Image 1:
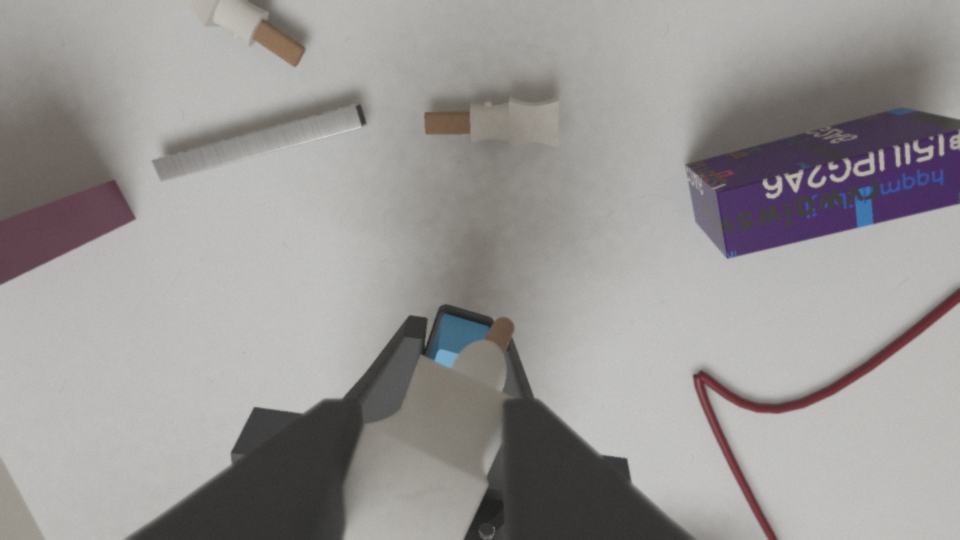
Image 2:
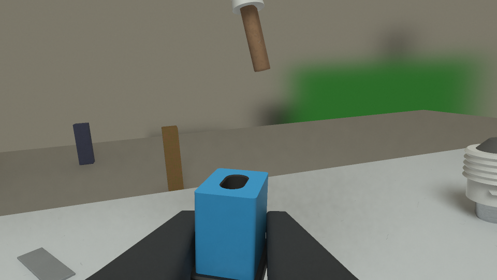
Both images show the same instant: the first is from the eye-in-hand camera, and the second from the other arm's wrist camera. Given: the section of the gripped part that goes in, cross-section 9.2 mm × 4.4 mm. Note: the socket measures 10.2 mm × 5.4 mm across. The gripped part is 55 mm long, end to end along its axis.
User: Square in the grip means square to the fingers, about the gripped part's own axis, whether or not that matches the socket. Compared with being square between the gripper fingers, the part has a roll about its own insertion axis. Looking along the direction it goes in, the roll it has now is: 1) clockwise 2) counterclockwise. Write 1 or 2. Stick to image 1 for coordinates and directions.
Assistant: 1
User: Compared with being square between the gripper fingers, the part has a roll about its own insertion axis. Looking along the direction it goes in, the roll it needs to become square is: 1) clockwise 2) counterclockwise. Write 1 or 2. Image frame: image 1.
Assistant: 2
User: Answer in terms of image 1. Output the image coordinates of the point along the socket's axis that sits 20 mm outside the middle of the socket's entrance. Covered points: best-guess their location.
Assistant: (451, 434)
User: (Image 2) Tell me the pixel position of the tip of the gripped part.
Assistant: (262, 70)
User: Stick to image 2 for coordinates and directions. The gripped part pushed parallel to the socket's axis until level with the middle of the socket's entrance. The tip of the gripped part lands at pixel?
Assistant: (260, 151)
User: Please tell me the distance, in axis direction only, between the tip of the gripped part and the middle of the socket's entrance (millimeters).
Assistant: 27 mm
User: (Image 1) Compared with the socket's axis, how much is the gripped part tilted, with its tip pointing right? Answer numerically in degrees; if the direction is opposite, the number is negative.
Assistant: 14
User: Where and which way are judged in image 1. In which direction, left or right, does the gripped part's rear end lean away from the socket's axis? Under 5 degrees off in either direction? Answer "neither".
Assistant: left
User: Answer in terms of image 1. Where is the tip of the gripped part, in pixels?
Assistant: (500, 336)
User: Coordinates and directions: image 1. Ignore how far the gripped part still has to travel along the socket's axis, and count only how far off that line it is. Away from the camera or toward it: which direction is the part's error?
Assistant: Toward the camera.
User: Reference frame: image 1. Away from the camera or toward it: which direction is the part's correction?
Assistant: Away from the camera.
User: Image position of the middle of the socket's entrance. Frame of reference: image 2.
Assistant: (234, 181)
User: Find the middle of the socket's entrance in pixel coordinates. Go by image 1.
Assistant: (454, 386)
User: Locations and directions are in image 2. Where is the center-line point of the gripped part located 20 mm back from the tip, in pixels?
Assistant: (248, 5)
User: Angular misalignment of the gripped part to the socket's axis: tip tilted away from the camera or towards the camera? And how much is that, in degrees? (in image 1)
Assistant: away, 4 degrees
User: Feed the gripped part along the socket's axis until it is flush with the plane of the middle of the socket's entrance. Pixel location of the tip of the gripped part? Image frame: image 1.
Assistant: (496, 283)
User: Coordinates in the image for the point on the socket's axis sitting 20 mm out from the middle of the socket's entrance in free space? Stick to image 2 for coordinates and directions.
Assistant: (235, 99)
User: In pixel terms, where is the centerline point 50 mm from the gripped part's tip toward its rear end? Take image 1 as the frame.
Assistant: (415, 488)
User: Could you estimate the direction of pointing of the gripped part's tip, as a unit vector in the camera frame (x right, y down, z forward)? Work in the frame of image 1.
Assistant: [0.25, -0.30, 0.92]
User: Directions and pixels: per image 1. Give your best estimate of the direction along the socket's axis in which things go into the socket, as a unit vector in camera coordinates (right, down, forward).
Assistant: [0.00, -0.39, 0.92]
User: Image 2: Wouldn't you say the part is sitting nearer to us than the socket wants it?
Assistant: No
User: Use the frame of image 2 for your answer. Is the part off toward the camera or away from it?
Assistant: away
